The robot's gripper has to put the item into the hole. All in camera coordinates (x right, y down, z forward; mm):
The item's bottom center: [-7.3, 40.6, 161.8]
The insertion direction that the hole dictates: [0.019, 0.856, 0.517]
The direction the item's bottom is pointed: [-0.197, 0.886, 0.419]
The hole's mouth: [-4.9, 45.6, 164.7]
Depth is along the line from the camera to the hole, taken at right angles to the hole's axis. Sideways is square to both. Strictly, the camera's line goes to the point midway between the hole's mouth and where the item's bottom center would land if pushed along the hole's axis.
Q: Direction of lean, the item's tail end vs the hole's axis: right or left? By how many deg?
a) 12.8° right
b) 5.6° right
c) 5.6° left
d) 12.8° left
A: a
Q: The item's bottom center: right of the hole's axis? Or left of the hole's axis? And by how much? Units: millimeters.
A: Left, 2 mm
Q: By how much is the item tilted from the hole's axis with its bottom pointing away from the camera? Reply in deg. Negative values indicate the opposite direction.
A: -4.9
